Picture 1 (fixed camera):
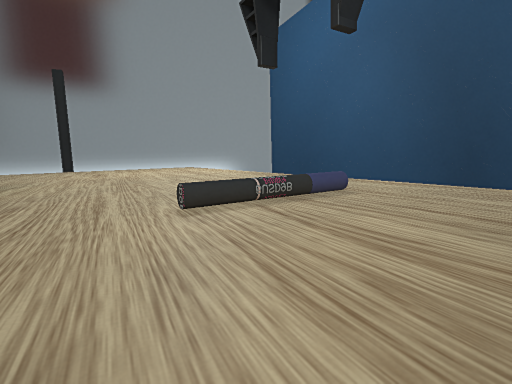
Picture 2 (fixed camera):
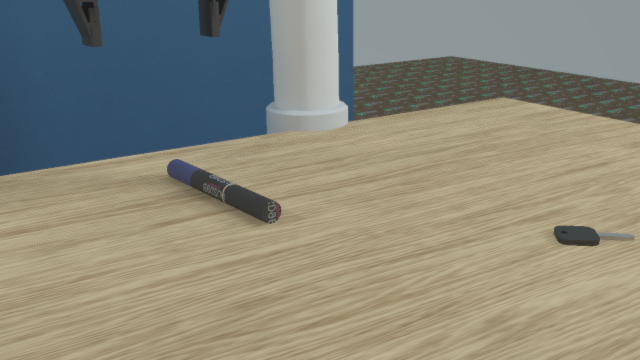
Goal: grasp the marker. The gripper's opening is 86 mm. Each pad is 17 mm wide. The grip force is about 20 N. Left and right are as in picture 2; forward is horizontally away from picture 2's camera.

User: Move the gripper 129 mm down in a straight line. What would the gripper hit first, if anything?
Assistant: The table
